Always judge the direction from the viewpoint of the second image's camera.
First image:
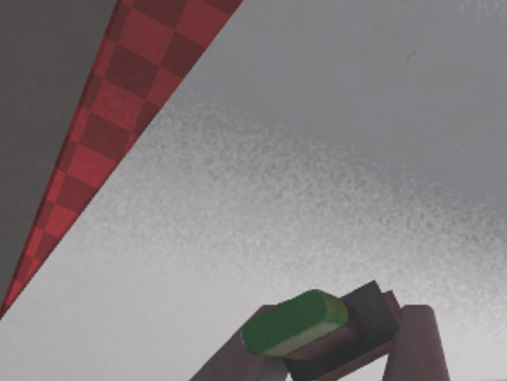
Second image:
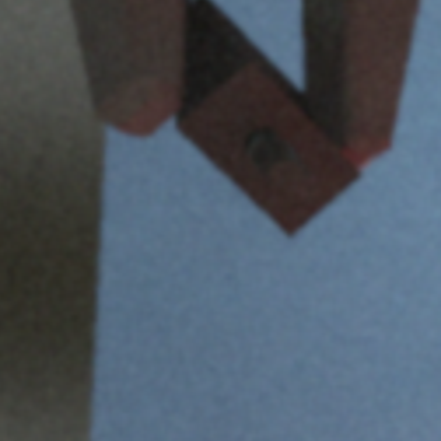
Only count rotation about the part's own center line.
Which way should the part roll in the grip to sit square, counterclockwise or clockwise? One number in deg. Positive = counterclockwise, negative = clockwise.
27.9
